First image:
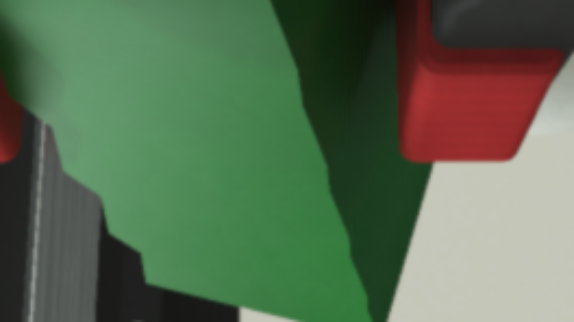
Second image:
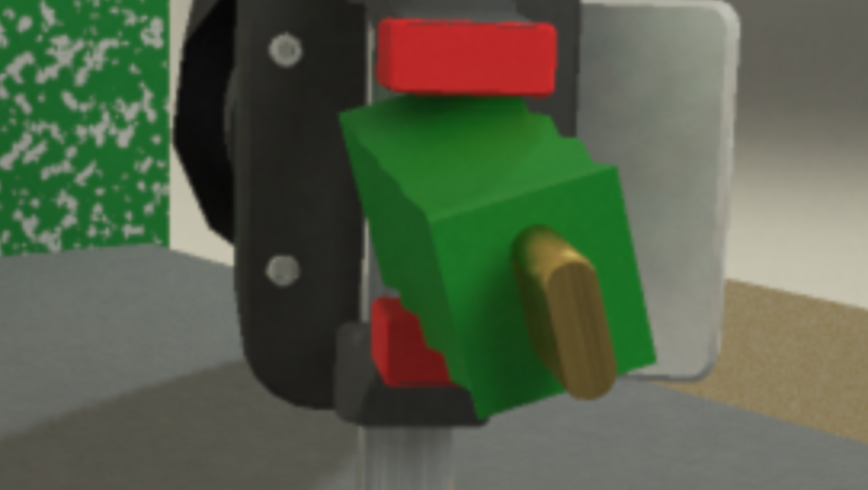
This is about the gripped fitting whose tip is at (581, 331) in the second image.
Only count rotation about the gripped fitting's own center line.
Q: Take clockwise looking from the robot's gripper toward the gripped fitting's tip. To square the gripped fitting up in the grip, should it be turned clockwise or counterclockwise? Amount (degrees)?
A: 17.4° counterclockwise
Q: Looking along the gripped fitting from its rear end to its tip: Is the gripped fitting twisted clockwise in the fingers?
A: yes
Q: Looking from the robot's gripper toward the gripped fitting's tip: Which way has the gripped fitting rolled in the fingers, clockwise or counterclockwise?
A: clockwise
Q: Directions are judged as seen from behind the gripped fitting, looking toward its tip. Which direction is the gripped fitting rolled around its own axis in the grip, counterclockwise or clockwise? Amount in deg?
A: 17.4° clockwise
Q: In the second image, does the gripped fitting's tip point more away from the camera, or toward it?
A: toward
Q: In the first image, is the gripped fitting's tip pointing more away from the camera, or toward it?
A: away
